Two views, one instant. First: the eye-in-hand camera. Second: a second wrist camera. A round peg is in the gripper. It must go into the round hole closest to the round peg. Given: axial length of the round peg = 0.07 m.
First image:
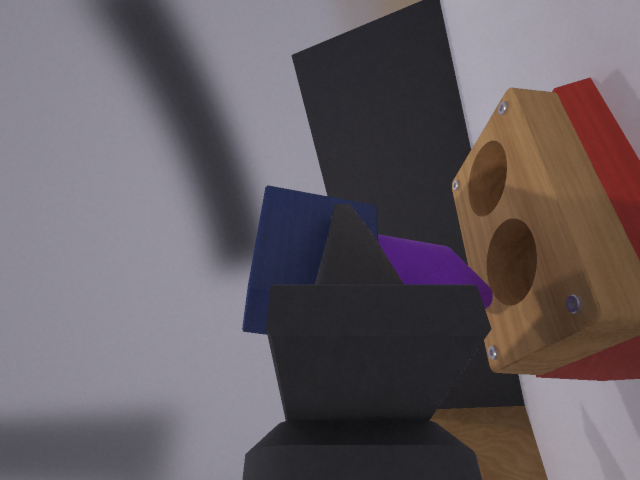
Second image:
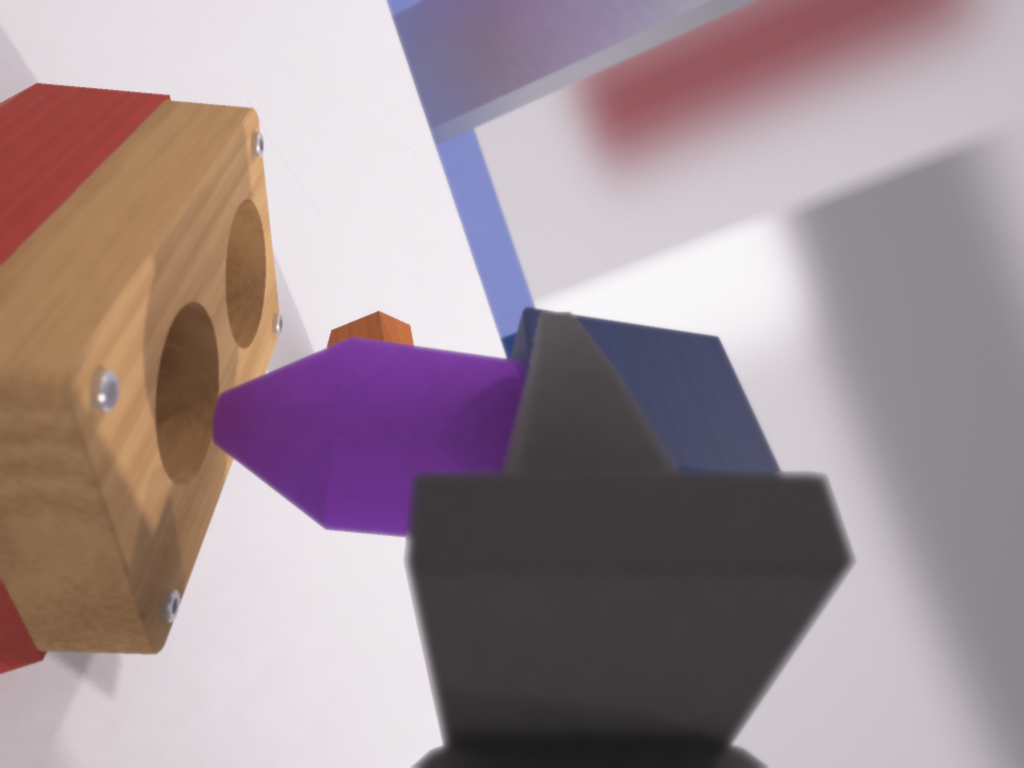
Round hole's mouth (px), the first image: (508, 261)
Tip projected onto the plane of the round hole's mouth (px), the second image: (161, 414)
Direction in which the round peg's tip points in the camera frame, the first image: [0.98, 0.16, 0.15]
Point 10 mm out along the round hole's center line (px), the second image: (261, 397)
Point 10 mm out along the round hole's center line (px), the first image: (477, 259)
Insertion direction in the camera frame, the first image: [0.99, 0.08, 0.07]

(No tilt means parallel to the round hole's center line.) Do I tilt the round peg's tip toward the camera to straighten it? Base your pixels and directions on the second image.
No.

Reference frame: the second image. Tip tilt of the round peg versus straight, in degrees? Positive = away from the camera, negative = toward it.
-6°

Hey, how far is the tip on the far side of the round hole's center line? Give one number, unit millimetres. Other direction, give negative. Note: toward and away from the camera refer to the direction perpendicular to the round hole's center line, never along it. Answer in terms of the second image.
-10.7
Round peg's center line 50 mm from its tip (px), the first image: (324, 272)
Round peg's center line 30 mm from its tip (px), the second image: (443, 444)
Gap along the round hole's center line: 7.3 mm
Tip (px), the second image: (218, 418)
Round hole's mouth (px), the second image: (191, 393)
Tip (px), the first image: (485, 297)
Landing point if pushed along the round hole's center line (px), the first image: (509, 298)

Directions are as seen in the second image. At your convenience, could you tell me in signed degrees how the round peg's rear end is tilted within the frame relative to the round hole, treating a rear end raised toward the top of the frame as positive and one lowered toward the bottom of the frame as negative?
-4°

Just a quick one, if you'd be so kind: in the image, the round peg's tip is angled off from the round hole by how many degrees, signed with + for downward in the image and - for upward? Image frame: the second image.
-4°
